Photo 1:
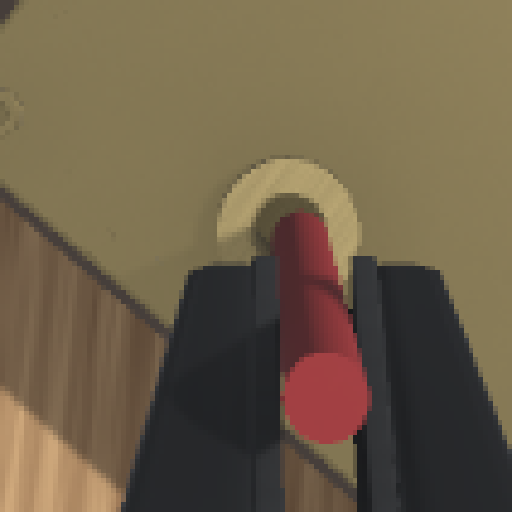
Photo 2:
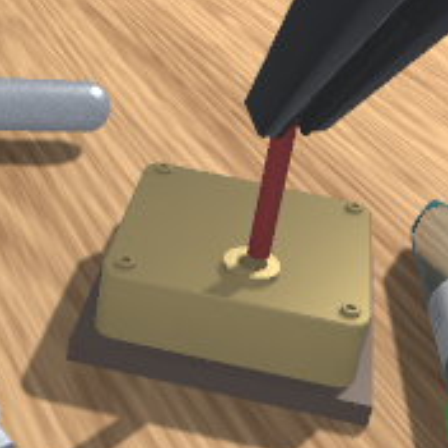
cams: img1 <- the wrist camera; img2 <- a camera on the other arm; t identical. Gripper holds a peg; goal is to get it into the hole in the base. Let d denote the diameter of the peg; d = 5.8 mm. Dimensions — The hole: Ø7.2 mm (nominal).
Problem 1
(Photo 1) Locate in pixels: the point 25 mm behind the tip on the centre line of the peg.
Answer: (308, 290)

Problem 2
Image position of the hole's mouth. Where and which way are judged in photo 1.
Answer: (288, 233)

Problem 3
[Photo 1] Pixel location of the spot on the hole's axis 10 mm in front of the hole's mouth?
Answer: (291, 250)

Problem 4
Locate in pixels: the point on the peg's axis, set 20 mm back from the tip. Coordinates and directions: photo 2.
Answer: (273, 183)

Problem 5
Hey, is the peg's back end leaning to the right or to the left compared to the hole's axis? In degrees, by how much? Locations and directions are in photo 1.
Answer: 0.2 degrees left

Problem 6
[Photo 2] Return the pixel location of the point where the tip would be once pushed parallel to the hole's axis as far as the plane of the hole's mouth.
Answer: (256, 262)

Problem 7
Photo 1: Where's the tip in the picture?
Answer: (300, 241)

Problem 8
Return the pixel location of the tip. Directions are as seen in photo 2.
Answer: (258, 254)

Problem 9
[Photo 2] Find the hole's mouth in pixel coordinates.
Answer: (252, 262)

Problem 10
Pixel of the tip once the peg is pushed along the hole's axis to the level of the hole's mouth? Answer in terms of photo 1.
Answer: (299, 237)

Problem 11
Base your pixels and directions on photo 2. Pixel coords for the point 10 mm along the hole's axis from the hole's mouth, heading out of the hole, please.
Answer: (259, 227)

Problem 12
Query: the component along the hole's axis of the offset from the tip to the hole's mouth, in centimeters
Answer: 0.2
